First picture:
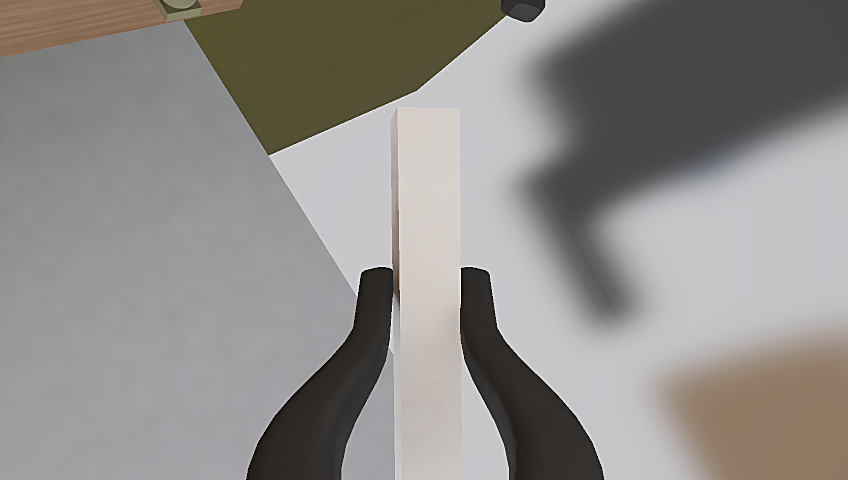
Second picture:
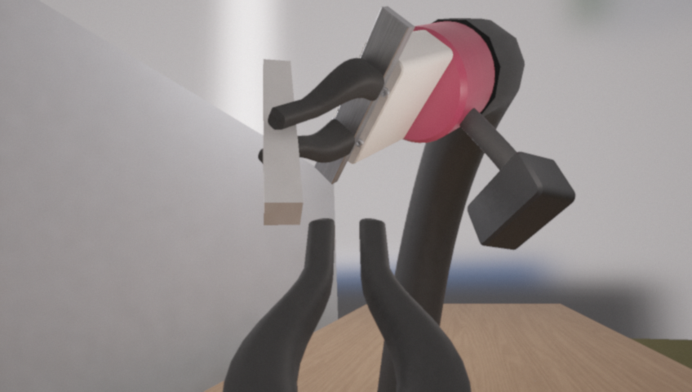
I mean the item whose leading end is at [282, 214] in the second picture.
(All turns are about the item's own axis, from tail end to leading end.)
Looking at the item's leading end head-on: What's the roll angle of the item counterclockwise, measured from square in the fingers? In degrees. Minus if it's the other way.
+11
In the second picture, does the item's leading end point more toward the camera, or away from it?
toward
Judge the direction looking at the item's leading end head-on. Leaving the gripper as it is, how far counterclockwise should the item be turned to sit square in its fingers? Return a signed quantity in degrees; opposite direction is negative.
-11
